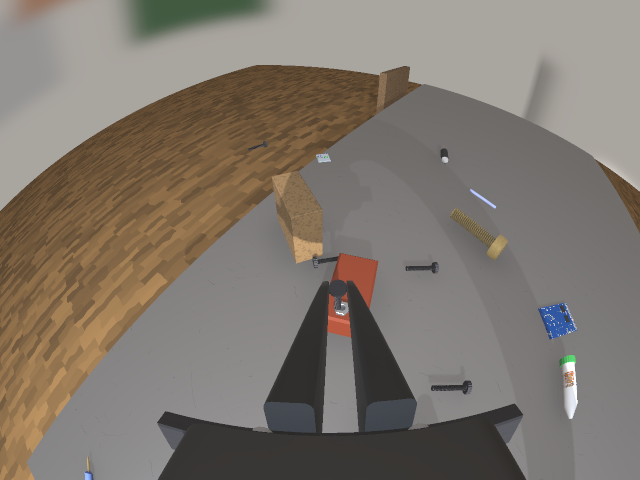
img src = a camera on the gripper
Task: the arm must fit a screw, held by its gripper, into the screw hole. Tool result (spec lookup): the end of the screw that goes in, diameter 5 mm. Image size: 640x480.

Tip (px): x=337, y=307
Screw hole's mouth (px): x=341, y=307
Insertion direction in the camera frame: [0.00, 0.67, 0.74]
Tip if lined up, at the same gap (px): x=342, y=303
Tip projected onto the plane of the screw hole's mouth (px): x=337, y=311
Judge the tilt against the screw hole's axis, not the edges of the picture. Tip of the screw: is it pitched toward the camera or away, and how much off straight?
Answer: Away, 7°
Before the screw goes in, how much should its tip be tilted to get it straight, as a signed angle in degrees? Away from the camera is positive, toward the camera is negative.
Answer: -7°
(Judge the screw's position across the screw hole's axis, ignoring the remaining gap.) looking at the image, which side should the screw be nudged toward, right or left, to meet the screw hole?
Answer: right
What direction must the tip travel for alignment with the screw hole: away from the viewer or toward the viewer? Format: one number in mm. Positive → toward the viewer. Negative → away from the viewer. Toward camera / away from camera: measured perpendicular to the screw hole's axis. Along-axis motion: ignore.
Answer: -4
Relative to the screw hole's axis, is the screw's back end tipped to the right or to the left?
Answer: Left
